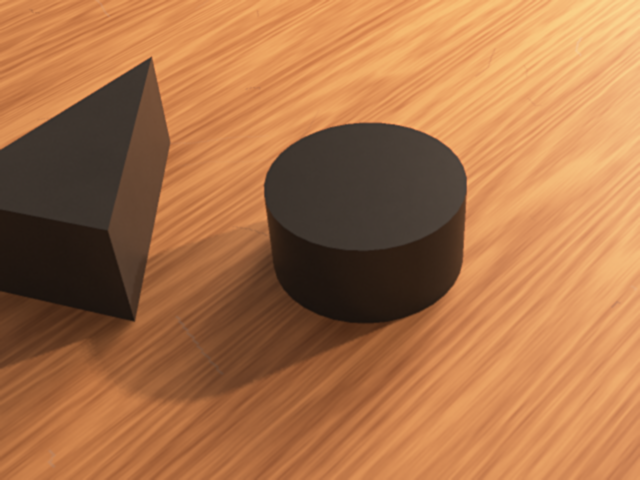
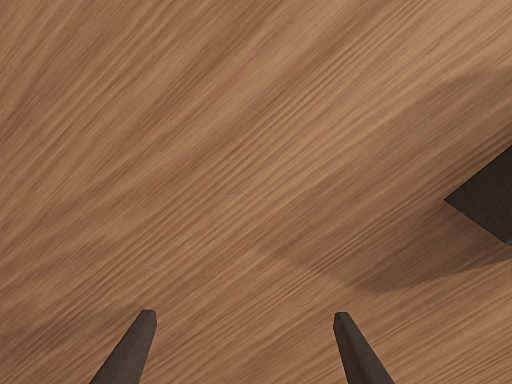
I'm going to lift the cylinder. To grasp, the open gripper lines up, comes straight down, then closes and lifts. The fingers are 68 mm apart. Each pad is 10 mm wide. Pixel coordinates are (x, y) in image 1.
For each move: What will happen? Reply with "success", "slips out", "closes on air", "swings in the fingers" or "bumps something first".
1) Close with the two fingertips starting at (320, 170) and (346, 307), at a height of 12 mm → success
